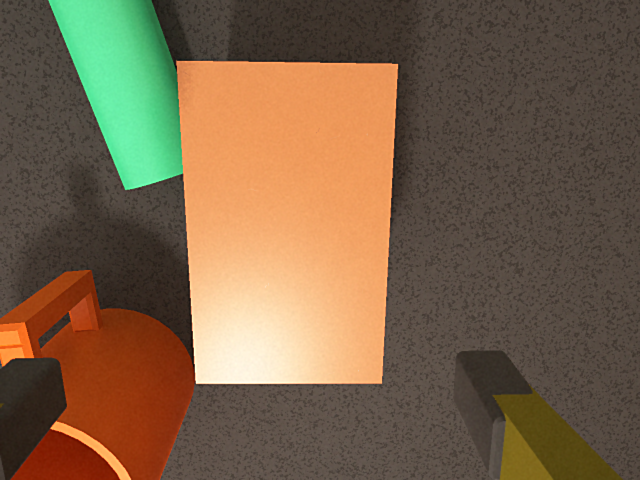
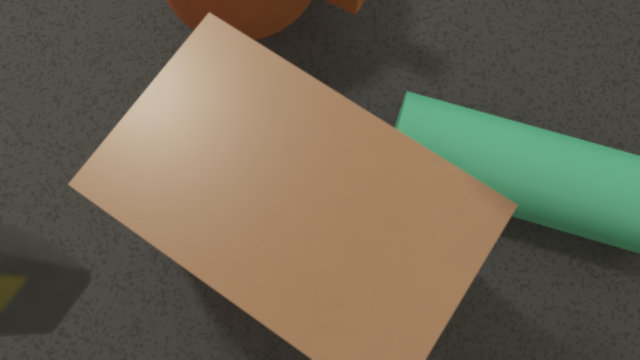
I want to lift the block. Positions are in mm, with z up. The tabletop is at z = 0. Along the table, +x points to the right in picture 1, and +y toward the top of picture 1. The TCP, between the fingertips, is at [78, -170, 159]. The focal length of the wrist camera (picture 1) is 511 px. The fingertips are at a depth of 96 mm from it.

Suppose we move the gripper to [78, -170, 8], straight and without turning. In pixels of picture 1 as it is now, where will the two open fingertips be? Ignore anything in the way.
[212, 210] and [367, 208]

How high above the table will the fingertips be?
8 mm

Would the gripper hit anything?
Yes.
